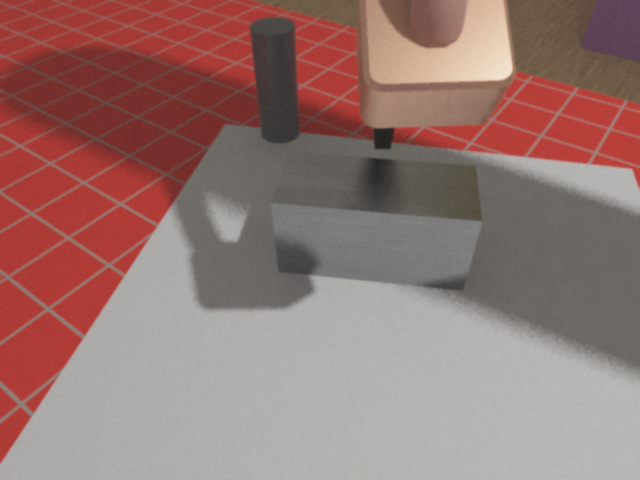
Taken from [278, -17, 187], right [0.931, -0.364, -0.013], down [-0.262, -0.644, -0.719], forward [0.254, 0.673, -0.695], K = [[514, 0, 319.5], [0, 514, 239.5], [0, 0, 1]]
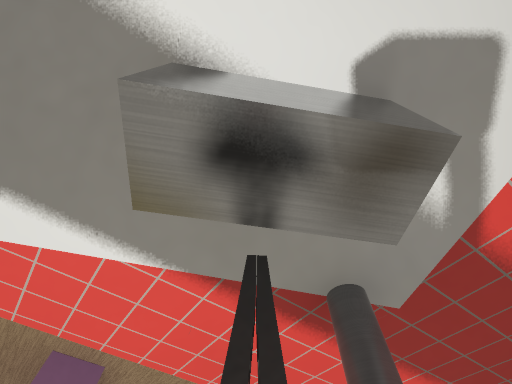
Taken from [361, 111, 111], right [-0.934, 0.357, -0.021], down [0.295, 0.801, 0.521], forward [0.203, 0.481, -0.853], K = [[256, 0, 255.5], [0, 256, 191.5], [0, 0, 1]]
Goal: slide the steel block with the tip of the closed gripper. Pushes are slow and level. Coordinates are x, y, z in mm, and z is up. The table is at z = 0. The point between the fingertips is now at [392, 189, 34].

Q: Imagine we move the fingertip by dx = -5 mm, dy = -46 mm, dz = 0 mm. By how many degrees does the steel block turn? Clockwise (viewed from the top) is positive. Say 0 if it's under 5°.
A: 23
